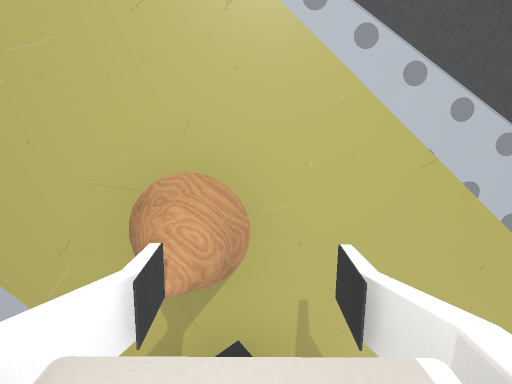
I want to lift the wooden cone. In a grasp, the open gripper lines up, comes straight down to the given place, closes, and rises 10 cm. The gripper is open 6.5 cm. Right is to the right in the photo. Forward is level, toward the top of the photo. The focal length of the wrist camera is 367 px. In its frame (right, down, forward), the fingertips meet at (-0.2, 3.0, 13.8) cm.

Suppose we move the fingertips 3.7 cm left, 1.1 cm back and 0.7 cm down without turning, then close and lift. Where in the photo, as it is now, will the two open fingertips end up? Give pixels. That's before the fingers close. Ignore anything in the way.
(77, 289) and (239, 290)

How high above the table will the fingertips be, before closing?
7.1 cm

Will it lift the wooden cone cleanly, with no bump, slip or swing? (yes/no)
yes

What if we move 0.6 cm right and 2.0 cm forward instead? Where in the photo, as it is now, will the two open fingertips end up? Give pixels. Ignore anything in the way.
(176, 218) and (354, 219)

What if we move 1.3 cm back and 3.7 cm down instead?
(182, 263) and (317, 264)

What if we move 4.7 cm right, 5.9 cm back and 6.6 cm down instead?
(275, 319) and (386, 320)

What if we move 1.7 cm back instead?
(166, 312) and (334, 313)

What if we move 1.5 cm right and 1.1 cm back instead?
(204, 298) and (374, 299)

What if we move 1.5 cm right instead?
(202, 270) and (375, 271)

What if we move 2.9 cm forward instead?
(160, 194) and (340, 195)
